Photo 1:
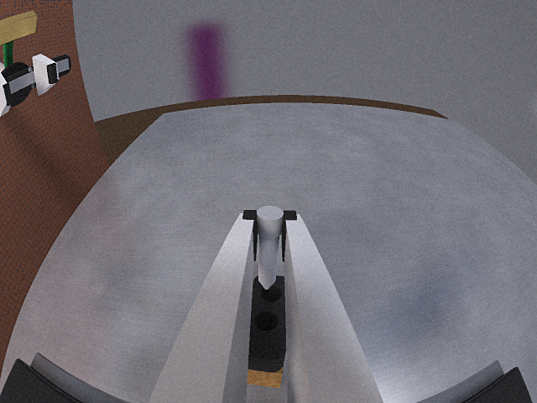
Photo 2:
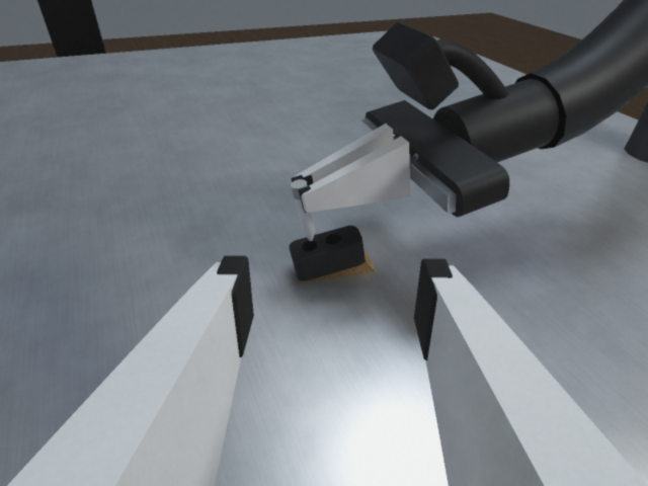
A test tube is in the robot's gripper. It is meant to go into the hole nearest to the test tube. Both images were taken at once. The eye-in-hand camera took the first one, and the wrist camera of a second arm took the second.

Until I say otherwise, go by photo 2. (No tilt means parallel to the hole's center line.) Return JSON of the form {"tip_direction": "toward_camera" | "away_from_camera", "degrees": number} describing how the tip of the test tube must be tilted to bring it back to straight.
{"tip_direction": "away_from_camera", "degrees": 2}
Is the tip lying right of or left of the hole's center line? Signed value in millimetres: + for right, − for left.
2.3
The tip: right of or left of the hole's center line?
Right
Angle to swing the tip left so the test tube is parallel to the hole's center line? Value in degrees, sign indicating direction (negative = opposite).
-1
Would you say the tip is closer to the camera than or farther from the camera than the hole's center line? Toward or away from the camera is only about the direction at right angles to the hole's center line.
Closer
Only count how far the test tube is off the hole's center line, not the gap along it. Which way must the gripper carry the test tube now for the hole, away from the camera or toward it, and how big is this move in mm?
Away from the camera, 2.1 mm.
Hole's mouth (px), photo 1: (271, 292)
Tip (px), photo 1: (266, 288)
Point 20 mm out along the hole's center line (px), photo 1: (271, 269)
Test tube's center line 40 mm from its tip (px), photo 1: (269, 231)
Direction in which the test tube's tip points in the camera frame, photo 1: [-0.03, 0.87, 0.50]
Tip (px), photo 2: (310, 240)
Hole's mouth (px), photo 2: (309, 245)
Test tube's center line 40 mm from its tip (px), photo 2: (301, 196)
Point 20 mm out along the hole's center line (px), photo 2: (304, 225)
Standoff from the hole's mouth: 7.0 mm
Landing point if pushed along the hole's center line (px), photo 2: (312, 246)
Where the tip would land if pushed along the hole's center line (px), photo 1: (266, 295)
